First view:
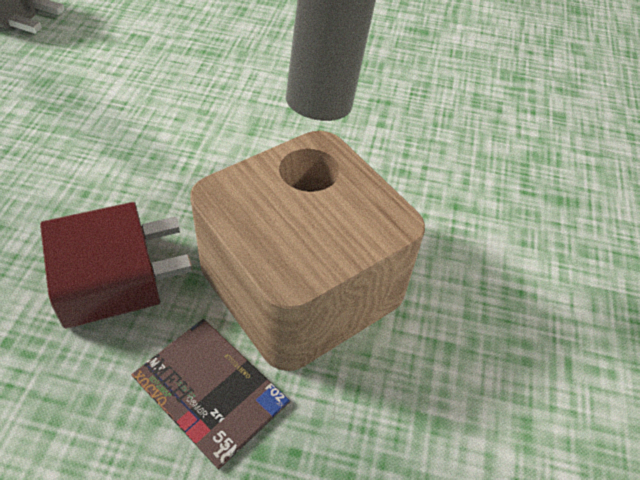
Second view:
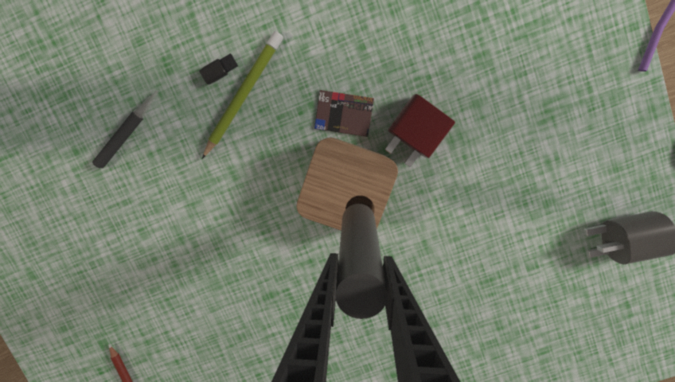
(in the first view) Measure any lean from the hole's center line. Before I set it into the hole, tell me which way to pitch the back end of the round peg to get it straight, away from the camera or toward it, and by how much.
Toward the camera by 5°
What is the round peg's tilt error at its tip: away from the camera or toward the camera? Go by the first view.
The tip is off by 5° toward the camera.
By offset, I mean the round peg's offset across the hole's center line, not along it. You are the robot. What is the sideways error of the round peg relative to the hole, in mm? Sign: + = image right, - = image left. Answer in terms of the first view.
+1.8 mm
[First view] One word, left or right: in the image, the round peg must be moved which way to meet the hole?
left
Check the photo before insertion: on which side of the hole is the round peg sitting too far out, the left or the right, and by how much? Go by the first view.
The right, 1.8 mm
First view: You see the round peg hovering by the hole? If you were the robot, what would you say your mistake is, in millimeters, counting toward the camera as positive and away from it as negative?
+2.1 mm
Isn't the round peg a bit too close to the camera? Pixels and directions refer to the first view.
Yes
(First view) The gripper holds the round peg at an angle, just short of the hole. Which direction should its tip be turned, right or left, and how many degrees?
Right, 5 degrees
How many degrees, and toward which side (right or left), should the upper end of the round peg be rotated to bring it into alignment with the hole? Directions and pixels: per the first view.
5° to the left
